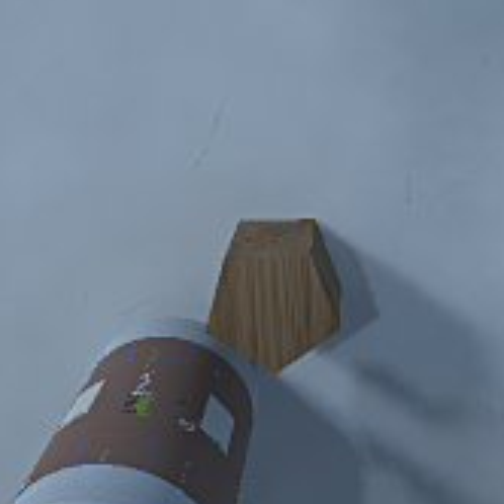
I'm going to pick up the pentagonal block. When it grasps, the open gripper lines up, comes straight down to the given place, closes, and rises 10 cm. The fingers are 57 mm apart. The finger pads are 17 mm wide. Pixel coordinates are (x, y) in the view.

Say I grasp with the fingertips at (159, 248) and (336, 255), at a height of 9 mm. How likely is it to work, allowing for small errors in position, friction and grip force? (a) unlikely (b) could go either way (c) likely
b
